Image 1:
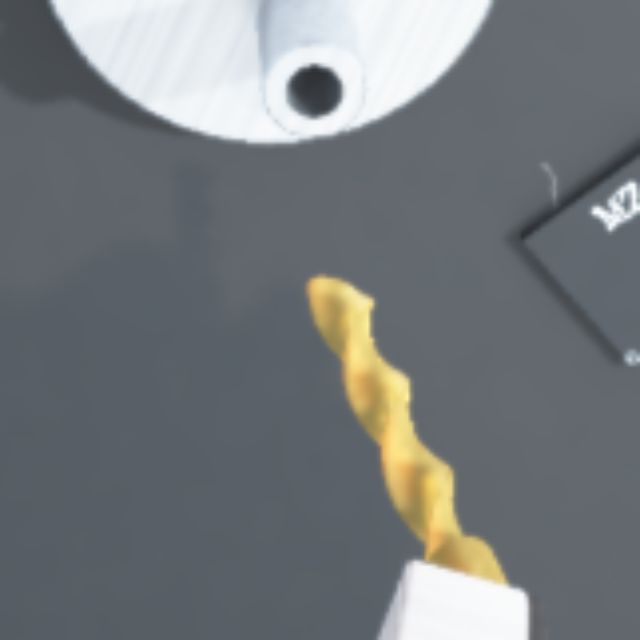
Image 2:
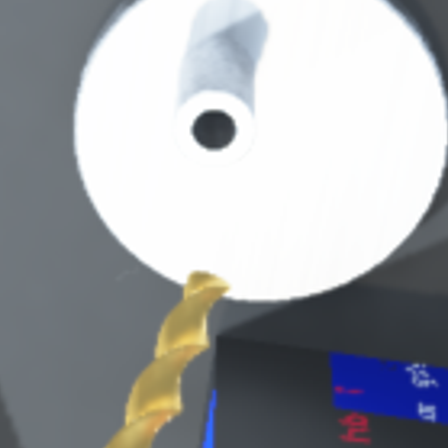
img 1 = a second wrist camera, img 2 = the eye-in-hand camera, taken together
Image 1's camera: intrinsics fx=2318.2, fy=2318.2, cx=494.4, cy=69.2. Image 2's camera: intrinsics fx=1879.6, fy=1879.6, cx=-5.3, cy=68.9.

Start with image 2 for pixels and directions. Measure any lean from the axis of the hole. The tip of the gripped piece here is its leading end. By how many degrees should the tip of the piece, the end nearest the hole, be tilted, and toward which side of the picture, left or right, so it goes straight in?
11° to the left
